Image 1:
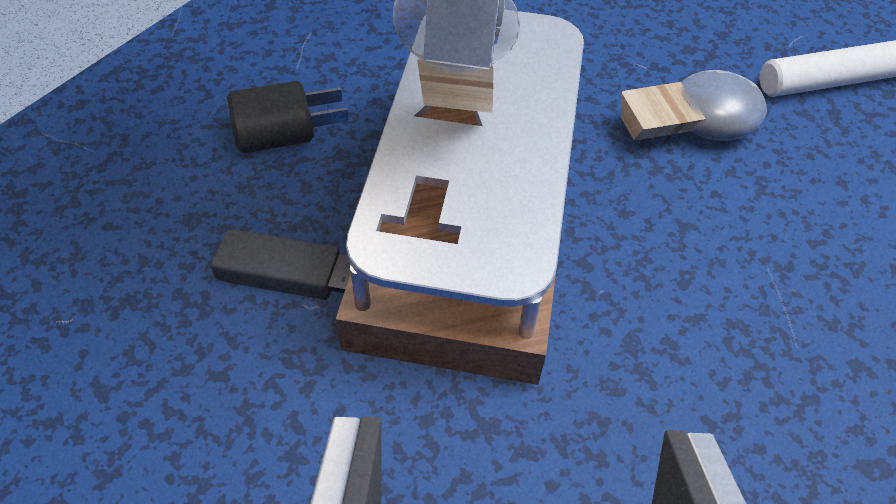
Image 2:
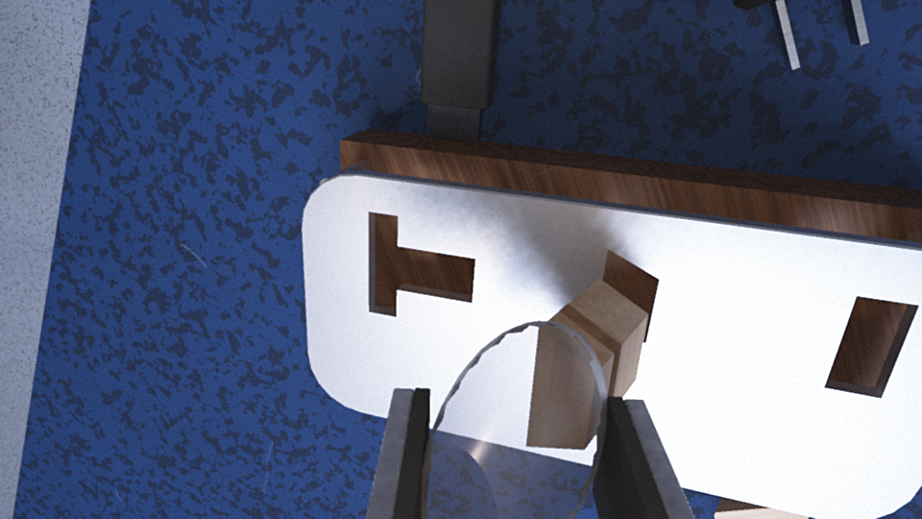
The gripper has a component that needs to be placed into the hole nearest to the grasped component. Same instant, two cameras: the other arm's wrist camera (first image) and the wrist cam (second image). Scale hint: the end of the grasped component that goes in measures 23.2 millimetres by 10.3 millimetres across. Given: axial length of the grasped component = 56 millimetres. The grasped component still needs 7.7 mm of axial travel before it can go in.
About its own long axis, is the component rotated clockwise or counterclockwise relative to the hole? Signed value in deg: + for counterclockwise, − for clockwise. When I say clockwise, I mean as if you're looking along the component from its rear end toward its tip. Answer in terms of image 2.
1
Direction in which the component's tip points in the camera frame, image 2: [0.56, -0.28, 0.78]
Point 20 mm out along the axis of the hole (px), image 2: (623, 356)
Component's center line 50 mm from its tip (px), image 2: (483, 486)
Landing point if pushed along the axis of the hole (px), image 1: (459, 113)
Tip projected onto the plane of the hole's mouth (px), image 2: (619, 320)
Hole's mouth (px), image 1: (450, 110)
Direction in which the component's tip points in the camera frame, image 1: [0.05, 0.34, 0.94]
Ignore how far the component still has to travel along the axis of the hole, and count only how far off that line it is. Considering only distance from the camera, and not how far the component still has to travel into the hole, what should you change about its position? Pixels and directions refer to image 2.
Move it closer to the camera
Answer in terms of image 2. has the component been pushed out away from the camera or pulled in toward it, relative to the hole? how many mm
pushed out away from the camera, 3.1 mm
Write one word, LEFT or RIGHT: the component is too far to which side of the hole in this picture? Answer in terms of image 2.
LEFT
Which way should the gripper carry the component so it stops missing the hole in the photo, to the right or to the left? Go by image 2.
It should carry it to the right.
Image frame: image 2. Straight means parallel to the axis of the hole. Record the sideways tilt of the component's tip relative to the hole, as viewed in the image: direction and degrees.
Right, 18°
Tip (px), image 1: (460, 96)
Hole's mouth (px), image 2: (625, 307)
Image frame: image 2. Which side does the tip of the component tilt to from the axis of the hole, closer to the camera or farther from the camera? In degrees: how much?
Farther, 3°
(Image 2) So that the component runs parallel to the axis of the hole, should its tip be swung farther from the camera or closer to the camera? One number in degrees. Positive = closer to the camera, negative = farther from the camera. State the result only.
3
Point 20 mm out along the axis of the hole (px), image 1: (452, 63)
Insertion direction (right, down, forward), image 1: [-0.02, 0.61, 0.79]
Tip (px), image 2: (618, 337)
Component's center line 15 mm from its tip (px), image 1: (459, 71)
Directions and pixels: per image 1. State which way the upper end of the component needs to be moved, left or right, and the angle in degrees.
Right, 3 degrees
